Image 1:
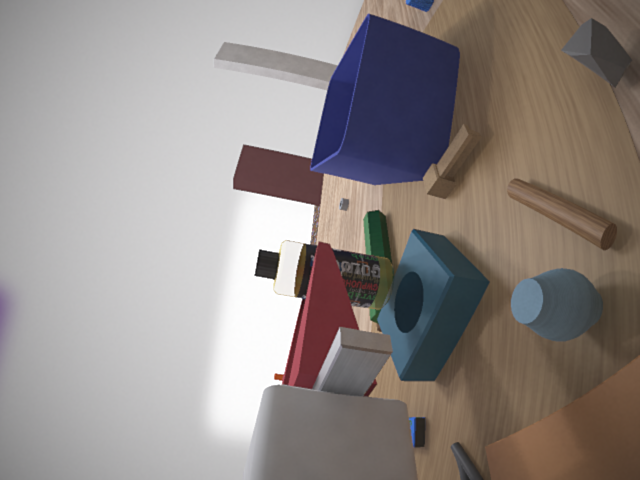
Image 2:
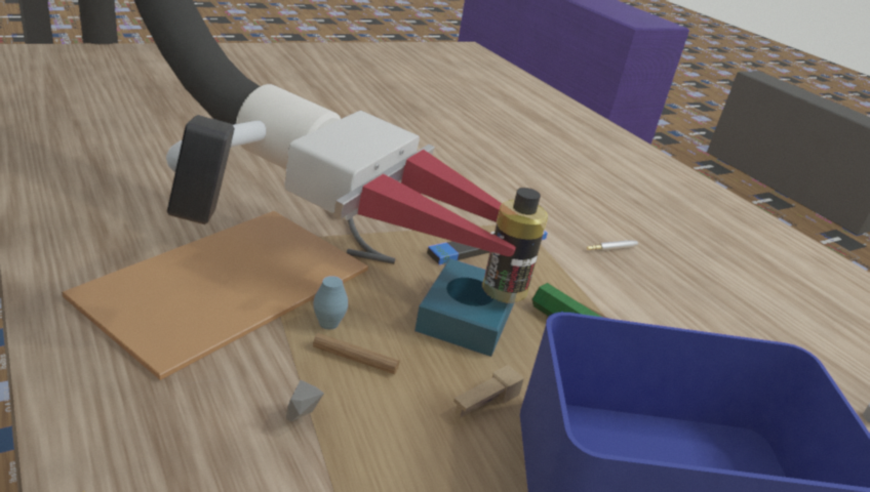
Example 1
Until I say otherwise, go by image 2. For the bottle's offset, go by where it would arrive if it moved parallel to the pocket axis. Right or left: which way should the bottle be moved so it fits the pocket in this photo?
left

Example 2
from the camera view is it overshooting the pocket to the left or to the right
to the right

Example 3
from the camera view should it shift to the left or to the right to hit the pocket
to the left
